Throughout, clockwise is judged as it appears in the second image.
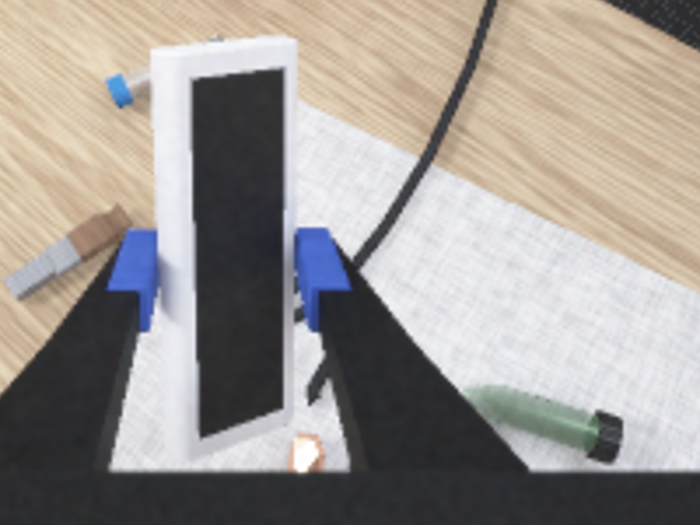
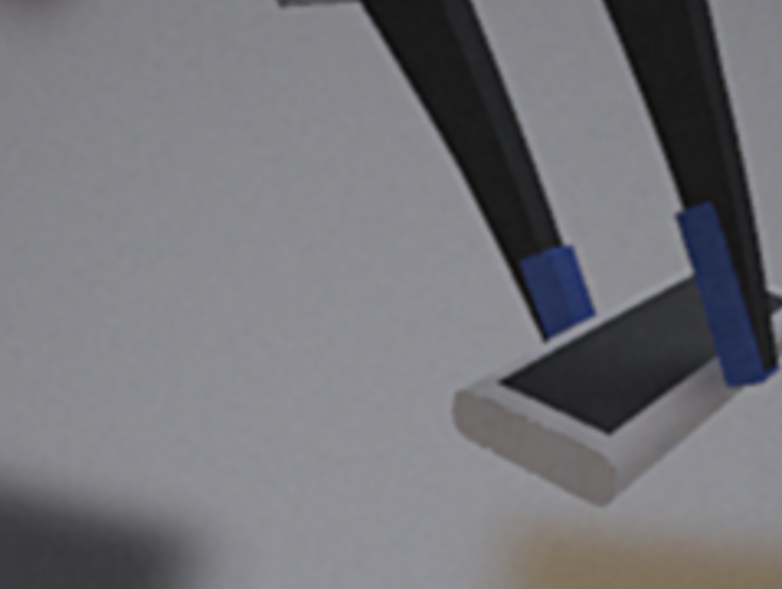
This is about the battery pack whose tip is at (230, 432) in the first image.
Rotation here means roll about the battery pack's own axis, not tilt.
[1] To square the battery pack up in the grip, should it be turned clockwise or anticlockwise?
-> anticlockwise

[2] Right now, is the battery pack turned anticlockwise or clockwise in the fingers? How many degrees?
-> 31.4° clockwise
